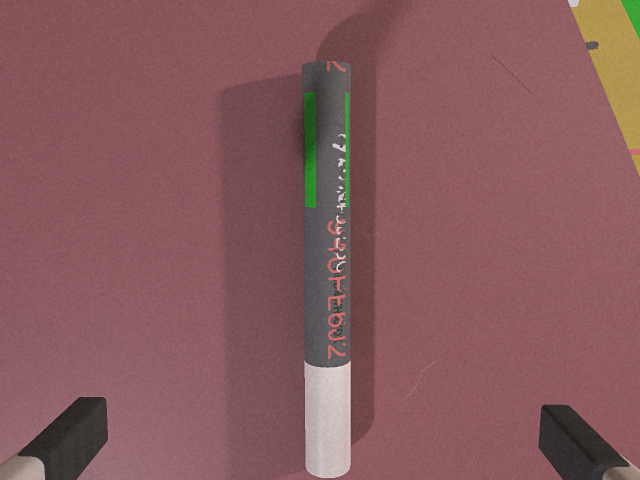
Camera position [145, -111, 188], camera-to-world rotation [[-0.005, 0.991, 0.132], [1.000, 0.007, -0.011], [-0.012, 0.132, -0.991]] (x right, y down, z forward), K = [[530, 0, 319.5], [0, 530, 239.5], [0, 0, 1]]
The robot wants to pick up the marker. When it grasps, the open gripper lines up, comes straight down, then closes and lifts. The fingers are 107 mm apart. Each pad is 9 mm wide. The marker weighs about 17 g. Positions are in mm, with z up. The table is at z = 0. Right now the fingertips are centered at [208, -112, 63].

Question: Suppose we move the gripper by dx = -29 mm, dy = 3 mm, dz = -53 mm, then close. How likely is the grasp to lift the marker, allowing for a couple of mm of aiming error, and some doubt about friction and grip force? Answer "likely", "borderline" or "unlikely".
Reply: borderline

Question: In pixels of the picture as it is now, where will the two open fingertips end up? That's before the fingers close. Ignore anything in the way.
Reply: [176, 267] and [491, 271]

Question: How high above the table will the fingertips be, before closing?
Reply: 11 mm

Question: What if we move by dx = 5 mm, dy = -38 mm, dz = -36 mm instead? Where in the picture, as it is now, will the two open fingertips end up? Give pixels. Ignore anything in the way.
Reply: [34, 379] and [371, 385]

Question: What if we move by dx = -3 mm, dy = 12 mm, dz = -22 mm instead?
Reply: [178, 372] and [549, 378]

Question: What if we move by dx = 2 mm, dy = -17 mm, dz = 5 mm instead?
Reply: [27, 435] and [474, 442]

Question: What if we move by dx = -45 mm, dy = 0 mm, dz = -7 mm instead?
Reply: [111, 236] and [537, 241]

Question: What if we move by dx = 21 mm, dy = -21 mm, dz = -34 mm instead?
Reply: [90, 432] and [426, 438]
